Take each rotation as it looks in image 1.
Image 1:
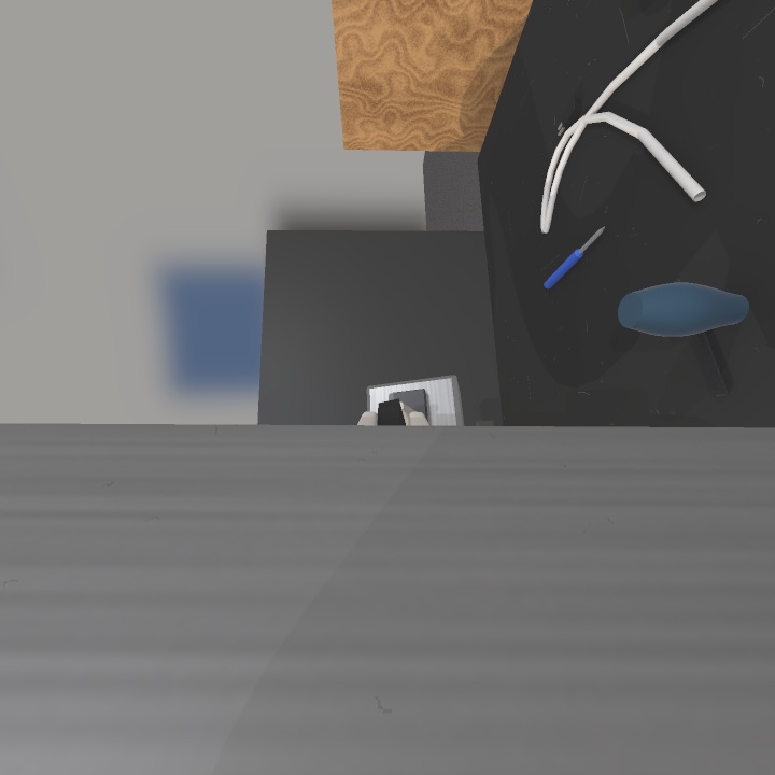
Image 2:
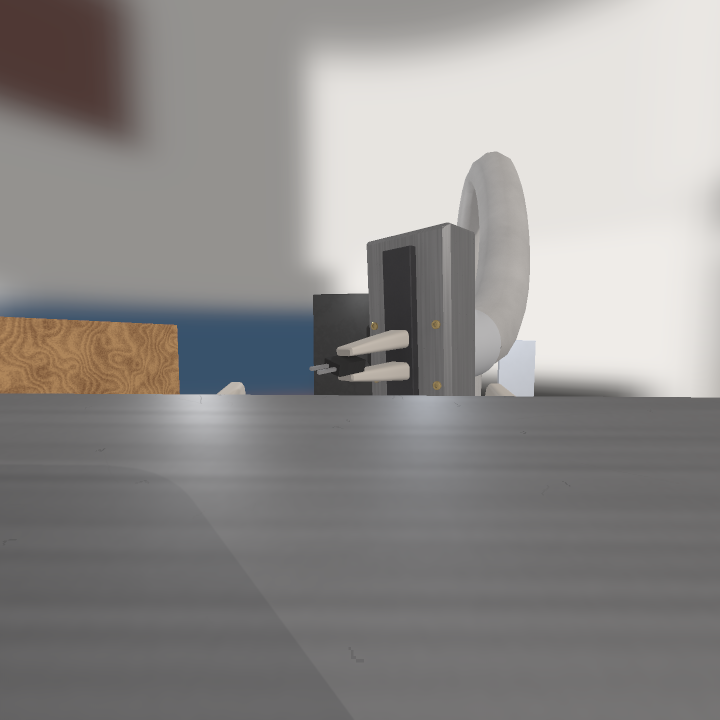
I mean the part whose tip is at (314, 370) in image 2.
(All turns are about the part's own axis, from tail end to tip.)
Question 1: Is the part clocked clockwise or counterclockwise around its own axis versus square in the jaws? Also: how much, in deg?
14.7° counterclockwise
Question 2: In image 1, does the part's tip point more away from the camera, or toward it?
away
